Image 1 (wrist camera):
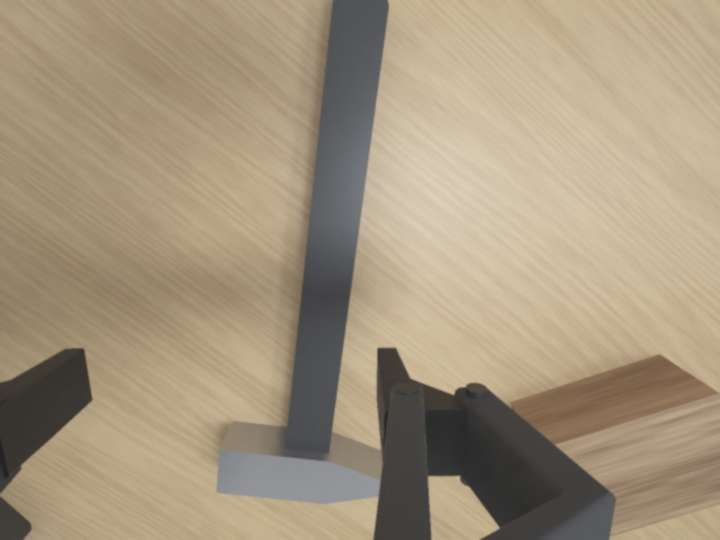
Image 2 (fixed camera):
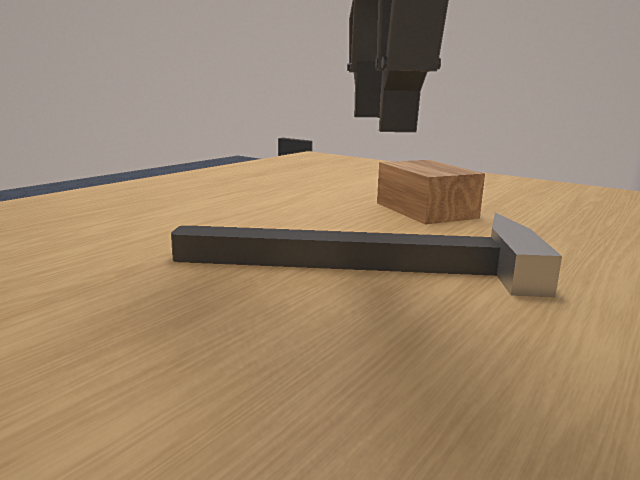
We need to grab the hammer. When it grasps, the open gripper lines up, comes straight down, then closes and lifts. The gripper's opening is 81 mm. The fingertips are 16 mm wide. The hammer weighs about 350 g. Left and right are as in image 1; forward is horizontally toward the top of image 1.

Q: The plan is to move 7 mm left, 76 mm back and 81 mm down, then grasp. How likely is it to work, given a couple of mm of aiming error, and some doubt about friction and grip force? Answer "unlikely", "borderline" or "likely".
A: borderline

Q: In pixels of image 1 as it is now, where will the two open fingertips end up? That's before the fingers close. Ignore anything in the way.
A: (190, 438) and (353, 437)

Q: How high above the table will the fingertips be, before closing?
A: 7 mm

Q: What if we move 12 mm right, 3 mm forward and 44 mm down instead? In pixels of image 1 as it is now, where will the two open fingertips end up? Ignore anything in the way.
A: (188, 313) and (404, 312)

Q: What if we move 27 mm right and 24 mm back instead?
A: (193, 449) and (467, 447)
